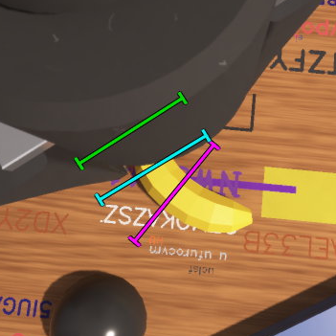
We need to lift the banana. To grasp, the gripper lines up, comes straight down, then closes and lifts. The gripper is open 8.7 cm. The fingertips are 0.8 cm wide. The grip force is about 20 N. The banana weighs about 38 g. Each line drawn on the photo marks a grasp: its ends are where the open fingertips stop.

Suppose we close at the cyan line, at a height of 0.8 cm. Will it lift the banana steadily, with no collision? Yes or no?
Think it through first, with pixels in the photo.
Open fingertips: (99, 199) and (206, 135)
Way in: clear.
The fingers overlap it by 1.6 cm from their tips.
Width at the pads: 2.6 cm
Once gripped, the pads press on it head-on.
Weight: about 38 g
Center of mass: (182, 189), 2.6 cm horizontally from the middle of where it's gripped
The pads can hold that.
Answer: Yes
